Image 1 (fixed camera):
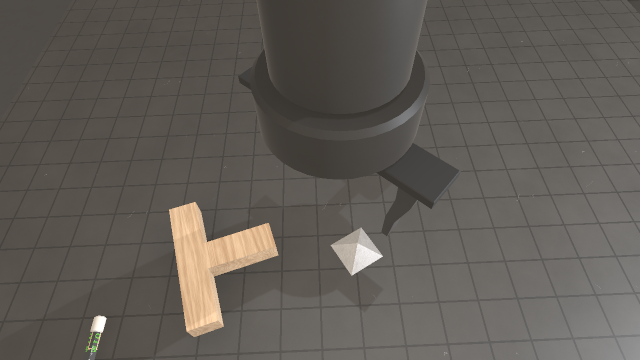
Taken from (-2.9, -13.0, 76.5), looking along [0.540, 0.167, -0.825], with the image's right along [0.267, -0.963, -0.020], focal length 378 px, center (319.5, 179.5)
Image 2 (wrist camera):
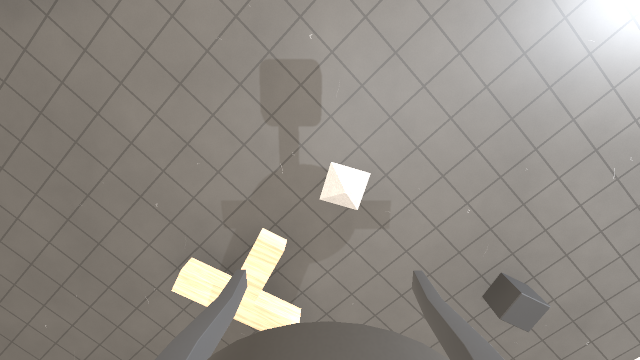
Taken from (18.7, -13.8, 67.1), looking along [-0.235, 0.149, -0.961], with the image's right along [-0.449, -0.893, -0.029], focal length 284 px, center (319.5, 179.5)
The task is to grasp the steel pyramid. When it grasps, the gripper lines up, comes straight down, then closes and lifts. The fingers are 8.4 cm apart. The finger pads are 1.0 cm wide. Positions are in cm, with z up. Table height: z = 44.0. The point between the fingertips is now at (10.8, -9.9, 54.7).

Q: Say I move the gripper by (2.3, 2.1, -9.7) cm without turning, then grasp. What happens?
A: A finger hits the steel pyramid on the way in.
